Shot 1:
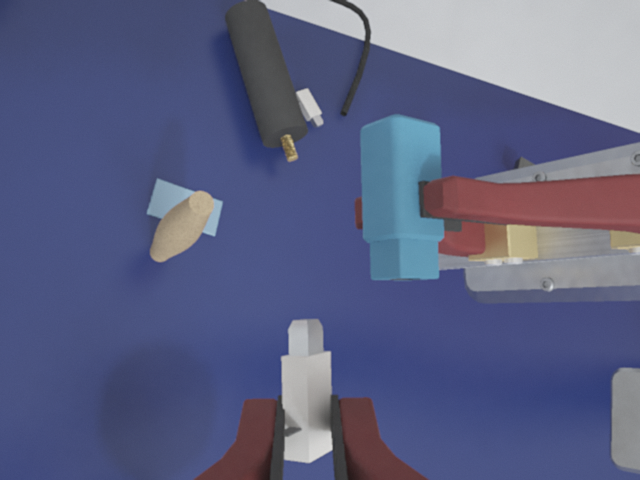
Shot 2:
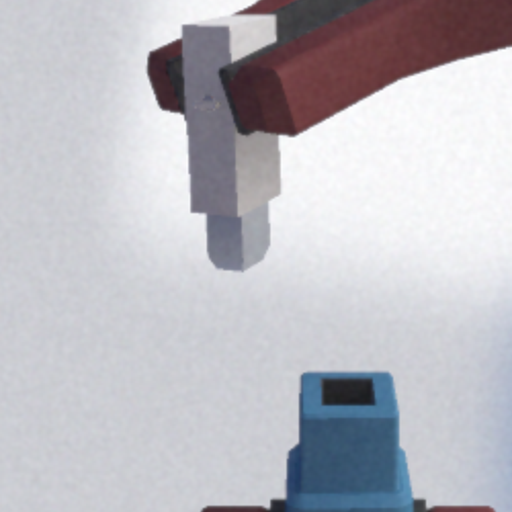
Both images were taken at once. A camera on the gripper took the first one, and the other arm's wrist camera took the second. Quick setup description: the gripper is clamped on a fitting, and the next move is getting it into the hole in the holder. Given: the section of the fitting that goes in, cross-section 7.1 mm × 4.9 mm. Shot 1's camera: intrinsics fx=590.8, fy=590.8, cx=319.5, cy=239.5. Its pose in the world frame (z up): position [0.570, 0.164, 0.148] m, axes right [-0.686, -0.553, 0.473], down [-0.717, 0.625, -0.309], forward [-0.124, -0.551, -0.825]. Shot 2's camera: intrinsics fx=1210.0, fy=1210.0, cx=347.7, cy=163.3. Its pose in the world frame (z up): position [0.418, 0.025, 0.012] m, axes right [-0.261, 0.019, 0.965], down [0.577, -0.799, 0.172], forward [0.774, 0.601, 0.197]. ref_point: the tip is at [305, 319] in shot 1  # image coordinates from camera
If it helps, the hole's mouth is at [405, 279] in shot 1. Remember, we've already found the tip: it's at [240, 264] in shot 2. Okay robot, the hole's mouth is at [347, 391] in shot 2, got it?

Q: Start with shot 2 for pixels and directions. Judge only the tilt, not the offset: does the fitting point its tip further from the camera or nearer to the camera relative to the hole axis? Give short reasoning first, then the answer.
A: If it were straight, the fitting would be seen about 74° from end-on
It's seen about 73° from end-on
Its tail end leans 74 - 73 = 1° nearer to the camera, so its tip points further from the camera
So: further
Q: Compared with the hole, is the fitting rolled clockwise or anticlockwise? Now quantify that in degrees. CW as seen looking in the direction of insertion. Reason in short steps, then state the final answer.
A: Across its tip, its midline runs from [227, 262] to [253, 265]
Matched to the hole, that would run from [225, 264] to [254, 263]
So it's rolled about 25° clockwise
So: clockwise, 25°
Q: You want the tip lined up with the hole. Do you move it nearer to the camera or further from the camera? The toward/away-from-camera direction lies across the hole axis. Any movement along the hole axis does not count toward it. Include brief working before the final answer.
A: Shot 2: tip at [240, 264], hole at [347, 391]
Shot 1: tip at [305, 319], hole at [405, 279]
Let g be the gap along the axis, d the offset away from shot 2's camera, and s the offset to the right in shot 2
s ≈ -12.2 mm
In shot 2 it looks 15.2 mm out along the axis: 0.93 g + 0.37 d + 0.02 s = 15.2
In shot 1 it looks -22.6 mm across the axis (right is positive): -0.72 d + 0.69 s = -22.6
Solving: g = 8.8 mm, d = 19.7 mm
So: nearer
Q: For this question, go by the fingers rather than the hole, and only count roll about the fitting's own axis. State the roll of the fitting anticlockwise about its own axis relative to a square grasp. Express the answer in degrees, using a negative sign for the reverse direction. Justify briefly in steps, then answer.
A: Across its tip, its midline runs from [227, 262] to [253, 265]
Square in the fingers, that would run from [232, 261] to [248, 267]
So it's rolled about 29° anticlockwise
So: 29
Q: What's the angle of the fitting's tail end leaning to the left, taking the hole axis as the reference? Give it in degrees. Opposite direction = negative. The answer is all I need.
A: 1
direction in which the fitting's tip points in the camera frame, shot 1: [-0.03, -1.00, 0.08]
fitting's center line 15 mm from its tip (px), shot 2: [234, 143]
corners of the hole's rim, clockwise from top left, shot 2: [322, 378], [371, 378], [374, 404], [322, 405]
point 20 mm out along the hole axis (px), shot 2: [347, 210]
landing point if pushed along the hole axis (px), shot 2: [241, 333]
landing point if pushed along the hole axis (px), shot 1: [305, 280]
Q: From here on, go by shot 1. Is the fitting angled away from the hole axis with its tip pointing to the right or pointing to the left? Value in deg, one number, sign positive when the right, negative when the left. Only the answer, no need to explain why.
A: 0
